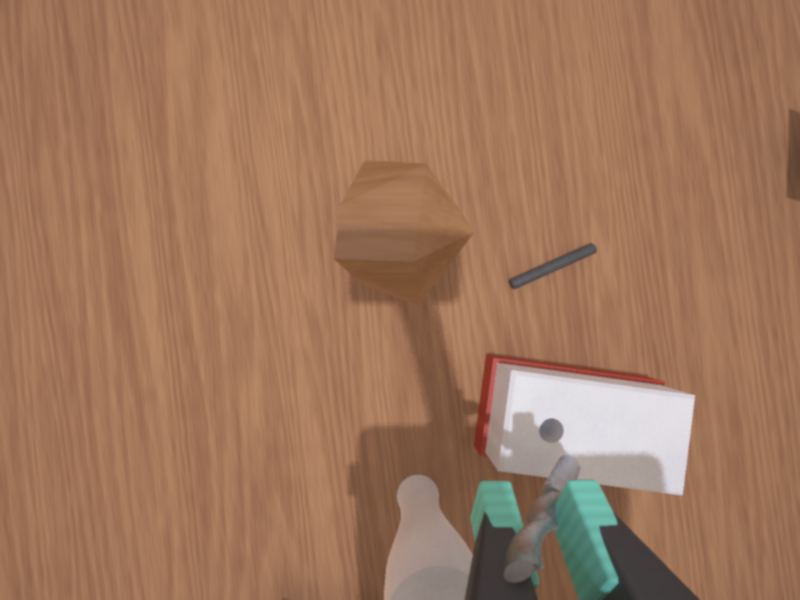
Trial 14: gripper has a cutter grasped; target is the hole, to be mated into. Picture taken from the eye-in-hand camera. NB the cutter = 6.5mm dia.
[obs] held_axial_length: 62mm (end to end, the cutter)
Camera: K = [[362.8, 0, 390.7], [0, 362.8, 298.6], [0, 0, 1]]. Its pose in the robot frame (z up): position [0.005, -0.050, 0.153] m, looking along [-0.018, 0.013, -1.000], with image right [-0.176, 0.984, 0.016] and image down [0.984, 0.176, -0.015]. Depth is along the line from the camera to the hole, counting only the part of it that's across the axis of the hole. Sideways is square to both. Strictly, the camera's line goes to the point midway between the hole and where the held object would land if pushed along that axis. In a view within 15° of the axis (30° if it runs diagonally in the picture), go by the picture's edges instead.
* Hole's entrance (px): (551, 430)
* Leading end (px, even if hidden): (569, 465)
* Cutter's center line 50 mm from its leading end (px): (533, 539)
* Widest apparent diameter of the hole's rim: 25 px
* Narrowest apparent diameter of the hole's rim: 25 px
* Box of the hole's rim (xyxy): [539, 418, 563, 443]
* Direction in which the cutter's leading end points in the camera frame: [0.55, 0.08, 0.83]
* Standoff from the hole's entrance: 10.3 mm
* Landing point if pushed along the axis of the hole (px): (553, 451)
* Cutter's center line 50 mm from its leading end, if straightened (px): (711, 589)
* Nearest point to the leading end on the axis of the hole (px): (566, 442)

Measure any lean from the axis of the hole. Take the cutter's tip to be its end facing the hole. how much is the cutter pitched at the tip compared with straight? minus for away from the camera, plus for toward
-30°

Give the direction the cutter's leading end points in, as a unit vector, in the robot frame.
[-0.03, 0.57, -0.82]

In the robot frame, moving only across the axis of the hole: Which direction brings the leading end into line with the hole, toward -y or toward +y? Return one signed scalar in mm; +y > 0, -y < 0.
-2.1

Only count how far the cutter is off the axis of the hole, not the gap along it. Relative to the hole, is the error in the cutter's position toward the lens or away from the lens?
Away from the lens

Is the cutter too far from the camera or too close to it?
Too far from the camera, by 5.2 mm.

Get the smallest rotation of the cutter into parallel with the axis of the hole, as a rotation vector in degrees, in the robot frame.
[-35, -2, 0]

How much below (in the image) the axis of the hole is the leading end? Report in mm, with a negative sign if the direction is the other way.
+5.1

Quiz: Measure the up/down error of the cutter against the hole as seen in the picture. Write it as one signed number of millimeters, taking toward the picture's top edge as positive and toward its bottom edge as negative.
-5.1 mm
